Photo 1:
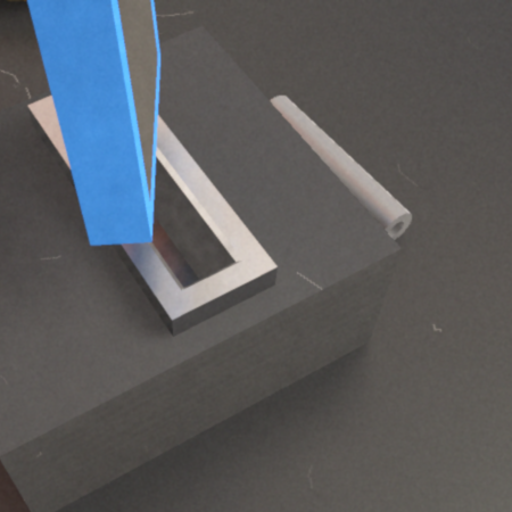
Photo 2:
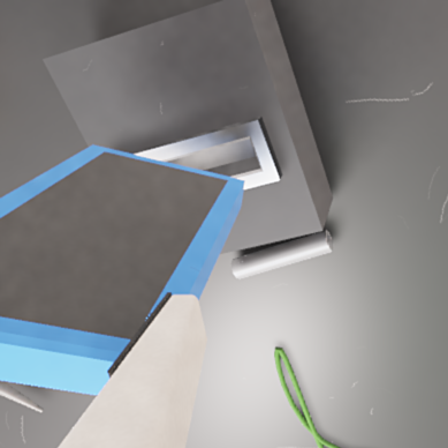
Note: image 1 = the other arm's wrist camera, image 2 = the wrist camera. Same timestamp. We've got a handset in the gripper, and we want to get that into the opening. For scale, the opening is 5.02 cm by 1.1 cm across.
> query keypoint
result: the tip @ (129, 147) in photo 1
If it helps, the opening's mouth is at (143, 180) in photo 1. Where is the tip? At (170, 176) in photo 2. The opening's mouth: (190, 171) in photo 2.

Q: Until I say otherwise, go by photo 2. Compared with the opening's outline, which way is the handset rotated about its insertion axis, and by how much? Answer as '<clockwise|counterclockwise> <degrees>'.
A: clockwise 30
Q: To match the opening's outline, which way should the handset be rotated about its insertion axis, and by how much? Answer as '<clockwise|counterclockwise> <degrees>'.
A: counterclockwise 30
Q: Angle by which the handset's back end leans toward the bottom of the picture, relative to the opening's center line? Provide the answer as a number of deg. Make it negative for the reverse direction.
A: -2
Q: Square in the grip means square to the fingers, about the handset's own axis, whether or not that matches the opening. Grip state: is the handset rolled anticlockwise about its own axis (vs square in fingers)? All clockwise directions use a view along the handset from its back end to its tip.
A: No
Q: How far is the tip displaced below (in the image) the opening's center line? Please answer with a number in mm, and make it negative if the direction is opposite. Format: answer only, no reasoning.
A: -2
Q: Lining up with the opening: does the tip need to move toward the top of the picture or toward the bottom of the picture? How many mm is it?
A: 2 mm down
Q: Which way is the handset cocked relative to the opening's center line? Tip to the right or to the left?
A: Left
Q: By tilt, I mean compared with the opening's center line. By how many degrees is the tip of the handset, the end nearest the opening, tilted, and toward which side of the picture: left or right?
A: 7° to the left
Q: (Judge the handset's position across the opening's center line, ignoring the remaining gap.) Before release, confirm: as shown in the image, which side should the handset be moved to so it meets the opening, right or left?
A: Right
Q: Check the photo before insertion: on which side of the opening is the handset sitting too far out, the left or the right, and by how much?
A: The left, 2 mm
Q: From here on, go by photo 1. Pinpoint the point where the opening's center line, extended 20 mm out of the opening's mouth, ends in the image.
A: (135, 102)
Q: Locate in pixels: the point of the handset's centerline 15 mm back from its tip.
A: (117, 76)
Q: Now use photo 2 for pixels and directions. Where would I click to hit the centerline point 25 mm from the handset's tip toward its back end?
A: (147, 200)
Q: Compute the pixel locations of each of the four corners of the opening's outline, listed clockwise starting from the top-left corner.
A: (121, 174), (248, 139), (260, 169), (135, 201)
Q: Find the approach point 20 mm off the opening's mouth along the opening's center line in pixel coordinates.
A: (168, 191)
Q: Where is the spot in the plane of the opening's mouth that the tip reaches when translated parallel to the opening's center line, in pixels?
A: (183, 165)
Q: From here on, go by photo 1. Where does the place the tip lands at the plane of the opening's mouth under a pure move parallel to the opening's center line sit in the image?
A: (134, 191)
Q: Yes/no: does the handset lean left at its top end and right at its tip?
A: yes
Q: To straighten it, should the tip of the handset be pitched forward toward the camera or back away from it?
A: The tip should be pitched back away from the camera.
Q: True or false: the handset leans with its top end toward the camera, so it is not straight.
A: False
